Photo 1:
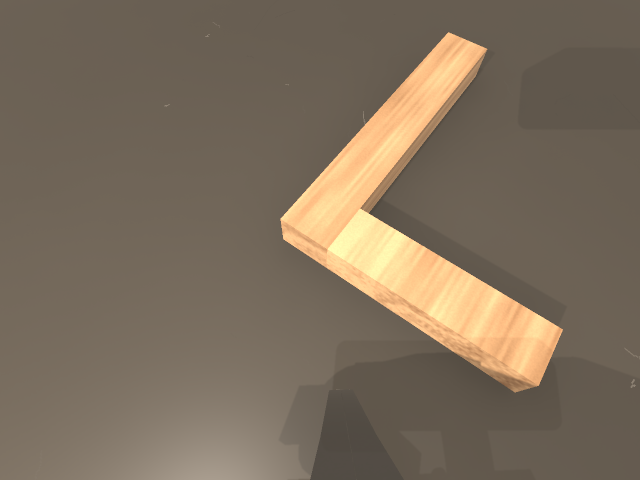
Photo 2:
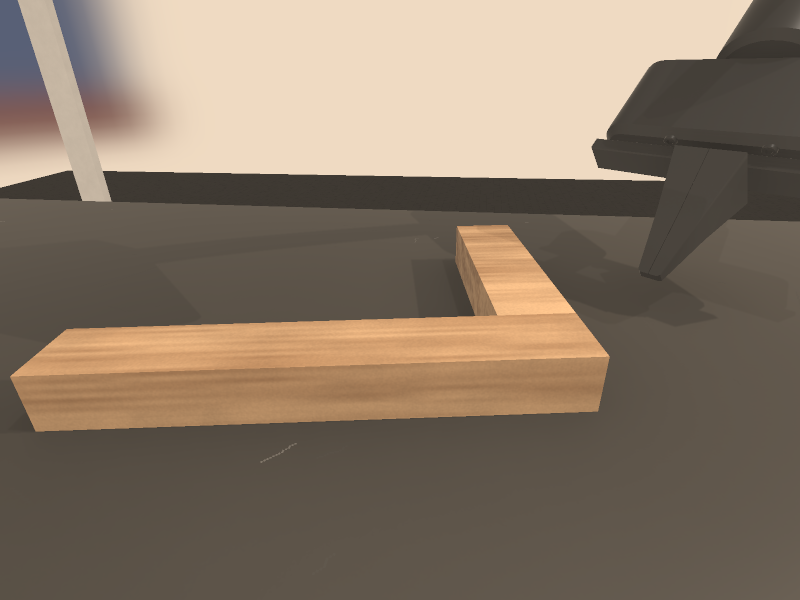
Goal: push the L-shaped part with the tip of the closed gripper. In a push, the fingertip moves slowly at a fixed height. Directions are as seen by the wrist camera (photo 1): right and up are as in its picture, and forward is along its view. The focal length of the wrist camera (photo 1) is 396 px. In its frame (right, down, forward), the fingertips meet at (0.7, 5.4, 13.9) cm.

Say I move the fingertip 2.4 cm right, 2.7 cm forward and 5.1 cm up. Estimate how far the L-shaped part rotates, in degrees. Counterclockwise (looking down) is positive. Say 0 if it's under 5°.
0

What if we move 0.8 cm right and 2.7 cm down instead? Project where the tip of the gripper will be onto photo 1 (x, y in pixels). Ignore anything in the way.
(363, 470)

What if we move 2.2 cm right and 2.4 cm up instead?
(403, 323)
